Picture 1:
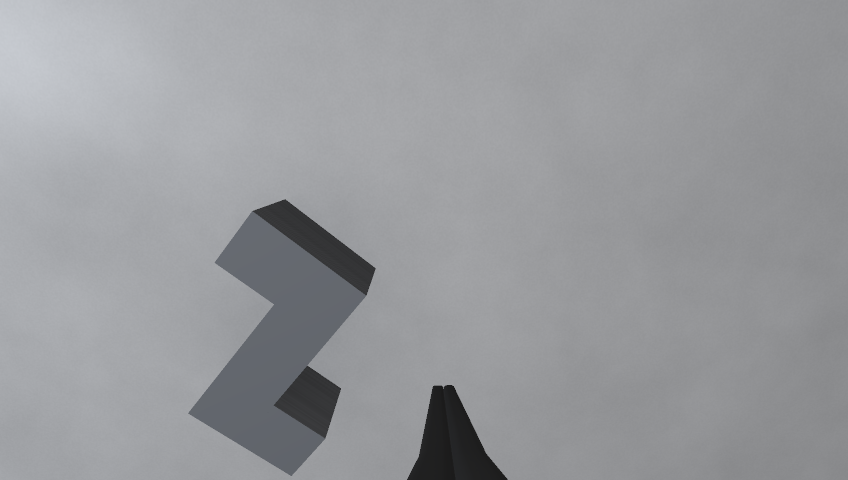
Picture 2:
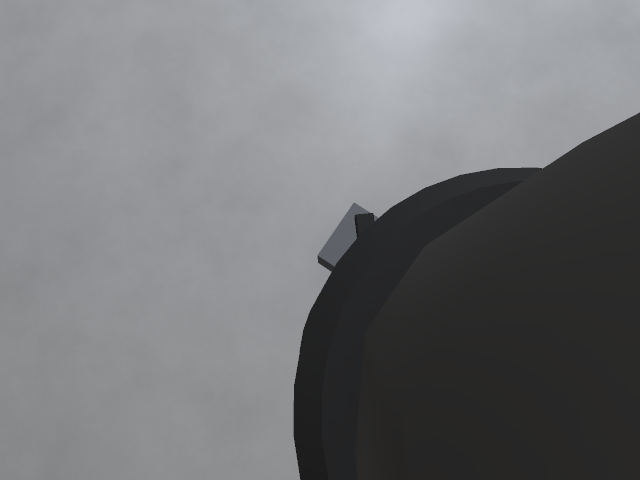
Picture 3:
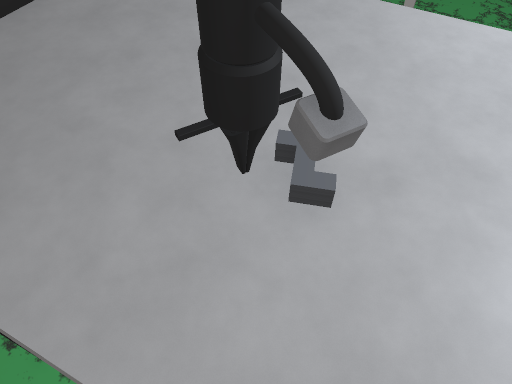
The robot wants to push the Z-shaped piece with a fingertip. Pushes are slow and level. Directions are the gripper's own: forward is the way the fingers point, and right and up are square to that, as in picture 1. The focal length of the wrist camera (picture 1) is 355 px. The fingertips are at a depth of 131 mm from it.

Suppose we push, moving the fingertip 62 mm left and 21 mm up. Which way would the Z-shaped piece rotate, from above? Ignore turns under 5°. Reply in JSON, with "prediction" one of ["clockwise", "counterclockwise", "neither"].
{"prediction": "clockwise"}

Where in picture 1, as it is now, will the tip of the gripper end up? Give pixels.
(267, 349)

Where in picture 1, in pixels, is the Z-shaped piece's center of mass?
(288, 335)

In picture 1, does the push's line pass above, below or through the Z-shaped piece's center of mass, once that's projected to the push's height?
Below it

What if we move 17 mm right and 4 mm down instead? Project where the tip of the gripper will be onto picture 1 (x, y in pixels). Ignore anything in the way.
(488, 407)
